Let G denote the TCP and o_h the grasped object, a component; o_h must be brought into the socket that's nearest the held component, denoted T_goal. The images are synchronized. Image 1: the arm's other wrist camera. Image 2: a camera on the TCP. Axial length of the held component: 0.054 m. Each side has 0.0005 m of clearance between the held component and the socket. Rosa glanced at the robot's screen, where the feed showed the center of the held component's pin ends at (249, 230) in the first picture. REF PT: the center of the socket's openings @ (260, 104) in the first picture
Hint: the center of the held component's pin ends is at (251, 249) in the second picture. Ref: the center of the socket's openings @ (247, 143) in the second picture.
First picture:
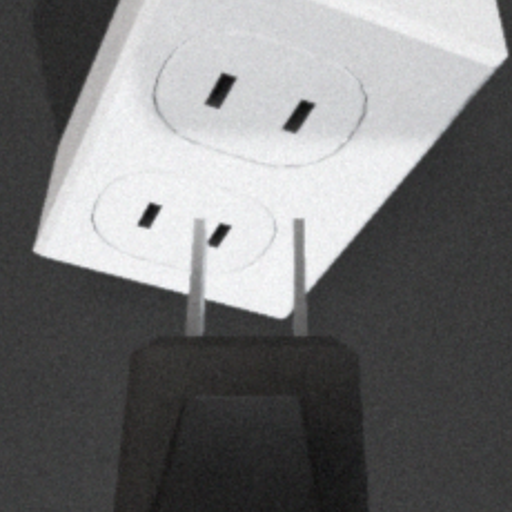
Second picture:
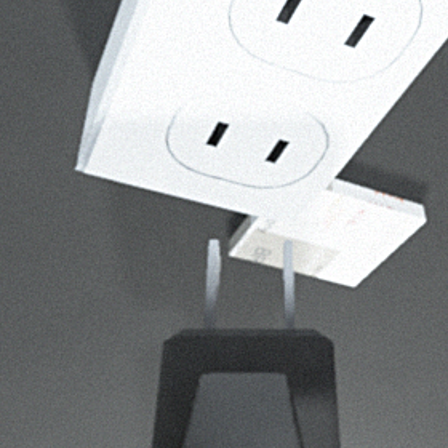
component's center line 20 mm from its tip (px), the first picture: (246, 370)
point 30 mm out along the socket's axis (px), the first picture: (252, 269)
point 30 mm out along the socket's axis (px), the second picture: (248, 274)
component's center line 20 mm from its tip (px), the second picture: (249, 354)
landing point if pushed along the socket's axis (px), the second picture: (250, 146)
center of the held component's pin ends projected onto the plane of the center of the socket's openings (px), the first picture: (256, 99)

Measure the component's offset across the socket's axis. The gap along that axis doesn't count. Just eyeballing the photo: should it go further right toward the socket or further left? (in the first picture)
It should go further right.

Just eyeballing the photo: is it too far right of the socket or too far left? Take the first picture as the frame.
It's too far left.

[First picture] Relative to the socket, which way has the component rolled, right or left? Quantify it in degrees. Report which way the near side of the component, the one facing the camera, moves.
left, 24°

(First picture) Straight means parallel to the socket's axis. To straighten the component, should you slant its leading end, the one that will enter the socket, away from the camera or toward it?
away

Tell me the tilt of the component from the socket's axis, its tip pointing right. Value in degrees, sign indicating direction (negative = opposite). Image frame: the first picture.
-1

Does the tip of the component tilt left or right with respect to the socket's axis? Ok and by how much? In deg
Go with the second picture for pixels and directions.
right, 1°

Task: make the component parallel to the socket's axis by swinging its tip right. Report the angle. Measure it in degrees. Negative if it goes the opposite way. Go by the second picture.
-1
